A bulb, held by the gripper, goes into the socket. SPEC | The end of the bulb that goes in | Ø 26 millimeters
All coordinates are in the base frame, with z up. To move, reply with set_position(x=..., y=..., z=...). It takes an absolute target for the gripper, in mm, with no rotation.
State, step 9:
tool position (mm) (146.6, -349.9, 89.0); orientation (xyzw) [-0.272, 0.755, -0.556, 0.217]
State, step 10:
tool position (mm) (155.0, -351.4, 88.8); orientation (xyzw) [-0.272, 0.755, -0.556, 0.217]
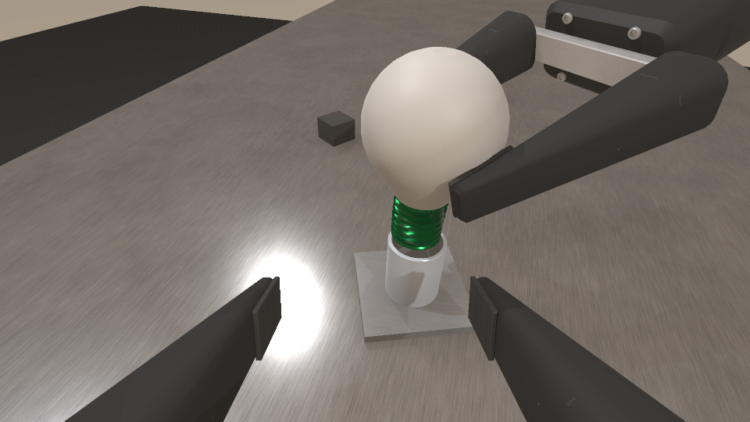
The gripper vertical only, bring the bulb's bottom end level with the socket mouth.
set_position(x=155.0, y=-351.4, z=84.8)

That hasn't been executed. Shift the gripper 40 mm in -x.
set_position(x=115.0, y=-351.4, z=88.8)

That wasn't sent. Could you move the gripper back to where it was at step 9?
set_position(x=146.6, y=-349.9, z=89.0)
